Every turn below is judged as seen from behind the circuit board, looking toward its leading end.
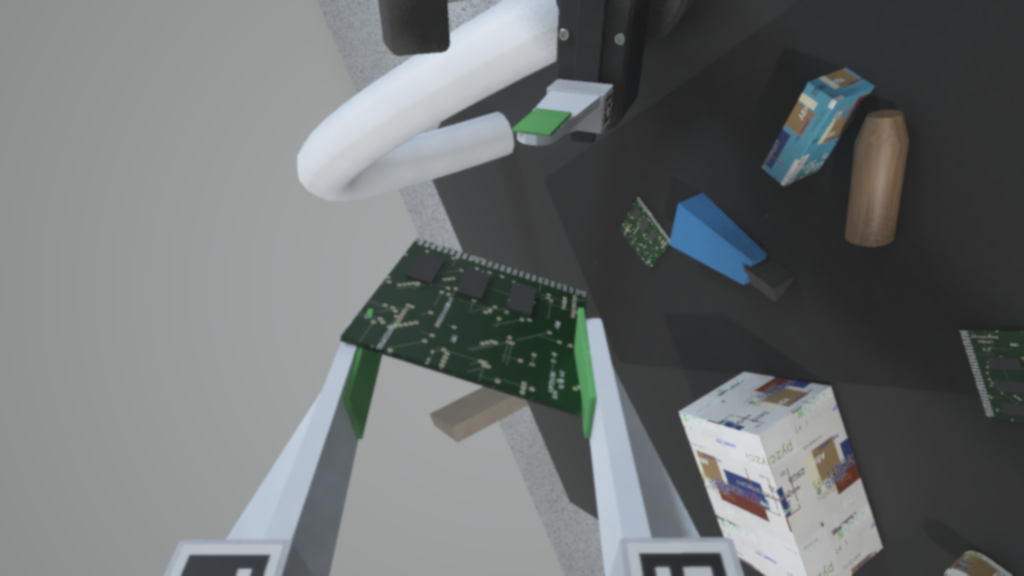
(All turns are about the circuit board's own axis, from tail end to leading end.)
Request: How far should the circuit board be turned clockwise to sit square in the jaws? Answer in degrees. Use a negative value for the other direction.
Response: -16

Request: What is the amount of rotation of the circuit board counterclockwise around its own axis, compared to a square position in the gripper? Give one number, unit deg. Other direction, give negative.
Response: -16
